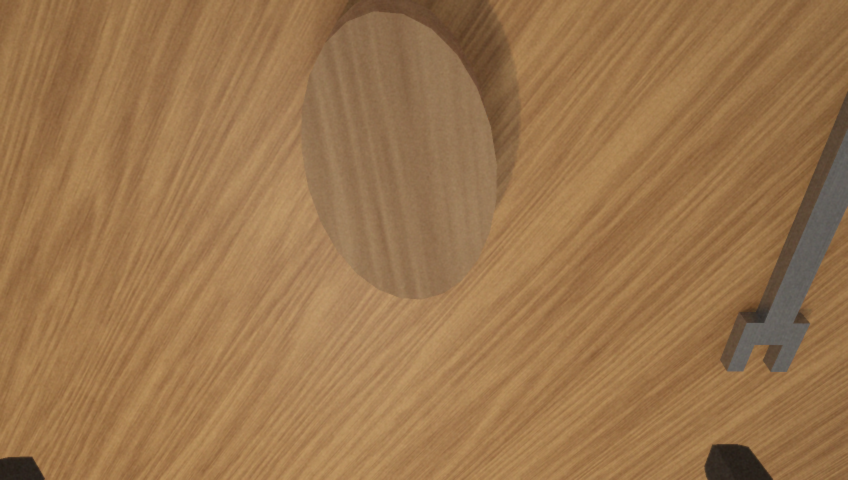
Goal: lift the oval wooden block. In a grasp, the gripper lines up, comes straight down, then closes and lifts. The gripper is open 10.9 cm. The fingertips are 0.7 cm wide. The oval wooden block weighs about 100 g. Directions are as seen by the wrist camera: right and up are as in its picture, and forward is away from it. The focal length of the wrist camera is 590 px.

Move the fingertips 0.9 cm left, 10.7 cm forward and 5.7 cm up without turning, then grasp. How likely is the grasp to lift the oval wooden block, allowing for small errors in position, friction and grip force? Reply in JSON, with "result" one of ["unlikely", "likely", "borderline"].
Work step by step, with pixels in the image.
Open fingertips: [216, 183] and [532, 176]
Their height above the table: 3.6 cm
Way in: clear.
Between the pads: nothing. They close 0.8 cm short of it.
Answer: {"result": "unlikely"}
